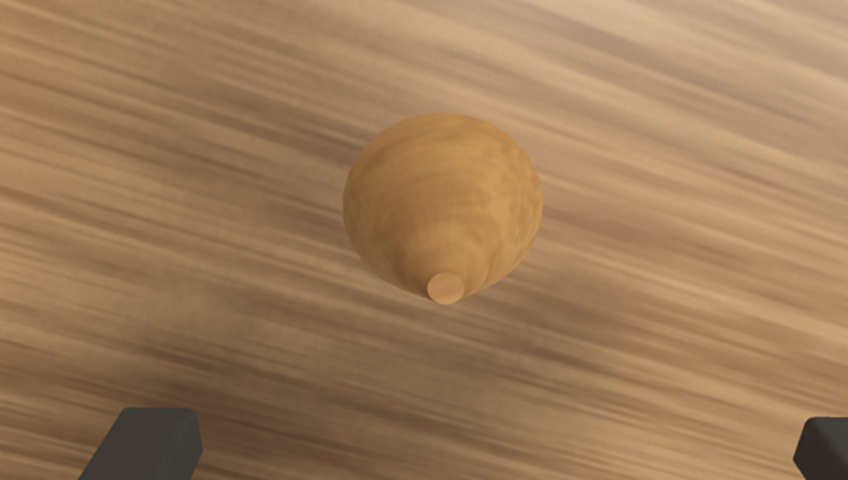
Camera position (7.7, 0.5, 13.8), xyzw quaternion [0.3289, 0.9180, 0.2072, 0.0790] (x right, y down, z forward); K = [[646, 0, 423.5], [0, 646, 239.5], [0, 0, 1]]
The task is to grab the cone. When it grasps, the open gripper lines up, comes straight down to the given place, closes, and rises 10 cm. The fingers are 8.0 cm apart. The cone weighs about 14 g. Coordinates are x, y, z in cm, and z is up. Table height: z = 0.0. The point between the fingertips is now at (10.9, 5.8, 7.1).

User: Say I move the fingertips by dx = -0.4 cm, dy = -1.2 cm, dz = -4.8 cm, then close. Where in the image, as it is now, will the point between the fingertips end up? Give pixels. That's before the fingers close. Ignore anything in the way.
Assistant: (451, 211)

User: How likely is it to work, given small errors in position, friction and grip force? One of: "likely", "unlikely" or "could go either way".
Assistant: unlikely
